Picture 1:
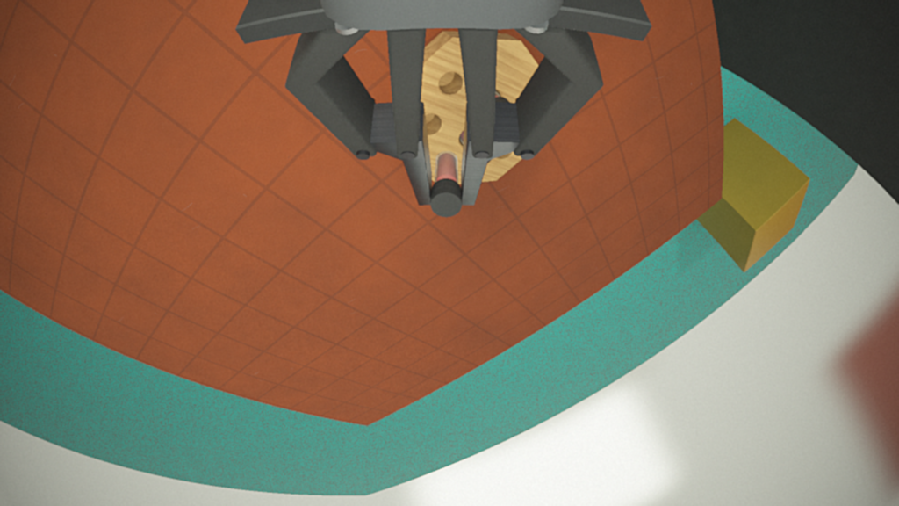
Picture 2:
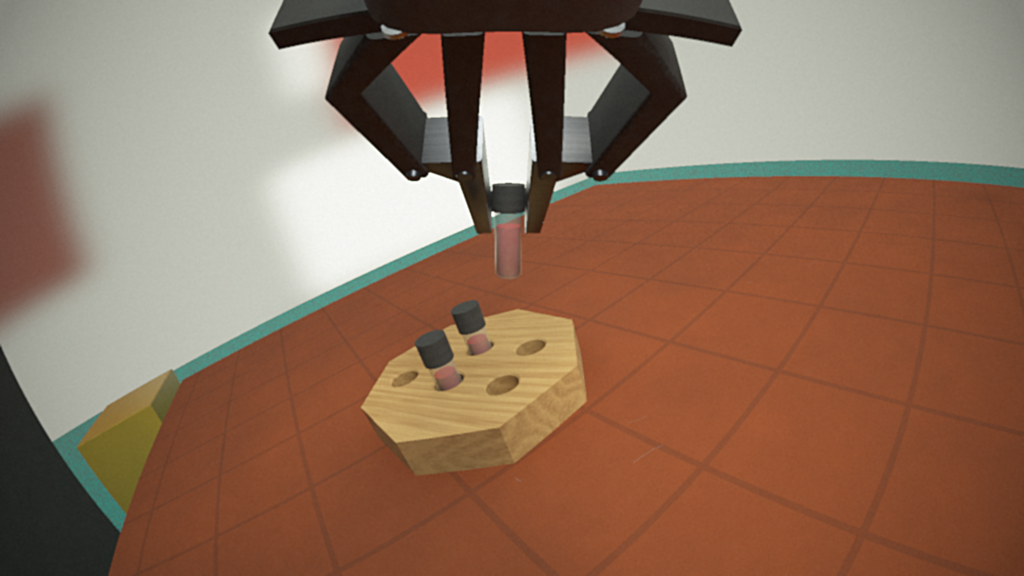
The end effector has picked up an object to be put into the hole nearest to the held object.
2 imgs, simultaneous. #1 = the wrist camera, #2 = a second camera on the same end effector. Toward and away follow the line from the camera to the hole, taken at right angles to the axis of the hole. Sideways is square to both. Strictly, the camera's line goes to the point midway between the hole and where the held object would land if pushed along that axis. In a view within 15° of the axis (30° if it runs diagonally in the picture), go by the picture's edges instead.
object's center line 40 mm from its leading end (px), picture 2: x=508, y=184
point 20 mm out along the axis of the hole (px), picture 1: x=439, y=140
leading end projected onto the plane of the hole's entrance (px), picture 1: x=430, y=131
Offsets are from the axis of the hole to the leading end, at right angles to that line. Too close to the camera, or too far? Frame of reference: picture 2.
Too far.
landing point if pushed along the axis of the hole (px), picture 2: x=530, y=341
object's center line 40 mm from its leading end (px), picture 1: x=446, y=204
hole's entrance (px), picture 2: x=530, y=346
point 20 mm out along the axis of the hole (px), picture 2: x=517, y=308
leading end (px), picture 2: x=508, y=275
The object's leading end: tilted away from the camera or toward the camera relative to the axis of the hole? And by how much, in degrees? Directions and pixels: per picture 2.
away, 3°
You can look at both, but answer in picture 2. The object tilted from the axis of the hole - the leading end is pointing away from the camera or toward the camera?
away
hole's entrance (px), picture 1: x=430, y=125
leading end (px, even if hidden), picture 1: x=446, y=159
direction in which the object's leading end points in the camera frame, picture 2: [0.00, 0.94, 0.35]
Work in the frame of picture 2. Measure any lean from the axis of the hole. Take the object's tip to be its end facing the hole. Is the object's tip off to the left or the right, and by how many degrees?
The left, 17°
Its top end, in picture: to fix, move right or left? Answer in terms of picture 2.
left
